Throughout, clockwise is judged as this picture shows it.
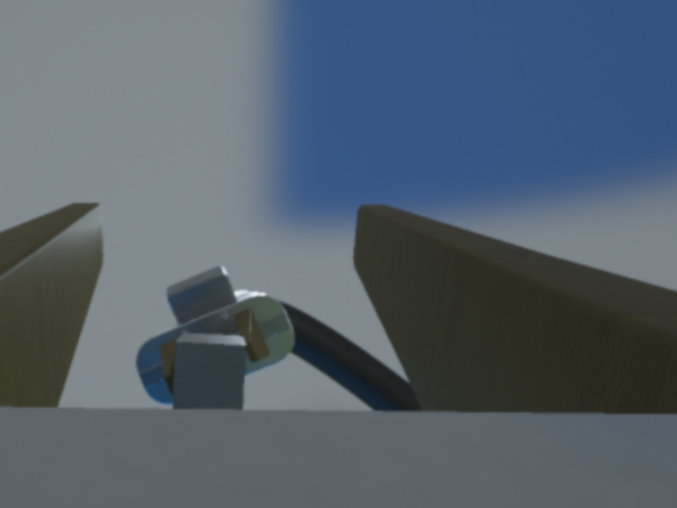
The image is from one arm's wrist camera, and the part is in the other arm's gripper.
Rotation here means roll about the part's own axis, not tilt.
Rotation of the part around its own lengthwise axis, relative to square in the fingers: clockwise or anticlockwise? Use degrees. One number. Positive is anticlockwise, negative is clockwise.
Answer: -25
